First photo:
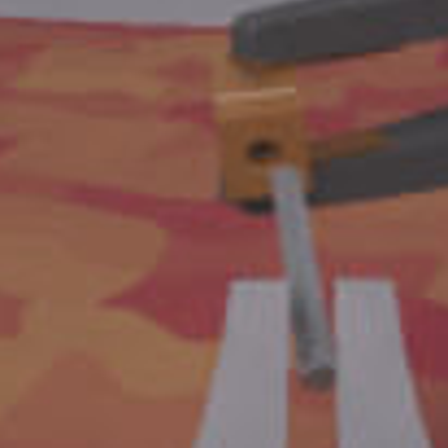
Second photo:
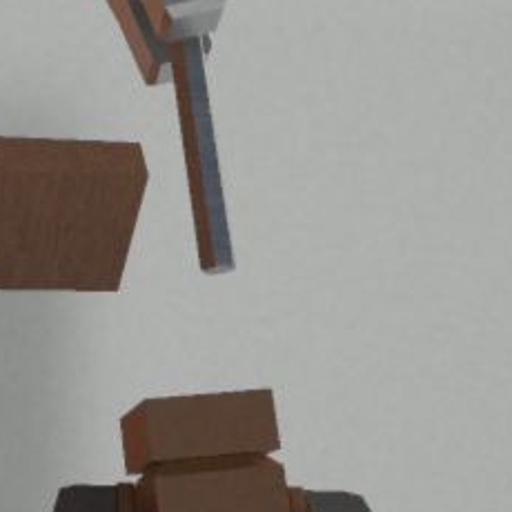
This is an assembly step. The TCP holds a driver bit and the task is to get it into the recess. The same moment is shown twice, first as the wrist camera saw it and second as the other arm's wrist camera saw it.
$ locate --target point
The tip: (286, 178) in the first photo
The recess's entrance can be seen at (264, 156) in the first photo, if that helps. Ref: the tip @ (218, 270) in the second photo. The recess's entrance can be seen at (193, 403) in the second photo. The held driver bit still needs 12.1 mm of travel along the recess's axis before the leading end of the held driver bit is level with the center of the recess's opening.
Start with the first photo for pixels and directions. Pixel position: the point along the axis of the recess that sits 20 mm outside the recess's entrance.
(275, 244)

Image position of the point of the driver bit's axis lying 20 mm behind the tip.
(303, 280)

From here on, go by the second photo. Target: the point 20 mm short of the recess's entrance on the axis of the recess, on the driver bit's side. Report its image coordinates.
(165, 200)

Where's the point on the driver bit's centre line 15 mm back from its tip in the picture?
(197, 124)

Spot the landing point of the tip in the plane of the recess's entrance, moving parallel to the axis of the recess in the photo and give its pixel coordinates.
(237, 396)

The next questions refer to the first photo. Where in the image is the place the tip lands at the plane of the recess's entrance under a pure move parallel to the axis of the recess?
(278, 129)

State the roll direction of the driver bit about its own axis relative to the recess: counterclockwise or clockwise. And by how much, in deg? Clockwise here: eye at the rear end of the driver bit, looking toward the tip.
Unclear from this view: somewhere between 22 degrees clockwise and 14 degrees counterclockwise. A closer look or another angle would help.

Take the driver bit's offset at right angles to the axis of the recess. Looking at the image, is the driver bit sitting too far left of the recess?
No

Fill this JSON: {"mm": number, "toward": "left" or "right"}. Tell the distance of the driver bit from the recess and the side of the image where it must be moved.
{"mm": 2.2, "toward": "left"}

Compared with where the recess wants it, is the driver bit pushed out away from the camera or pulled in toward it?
Pulled in
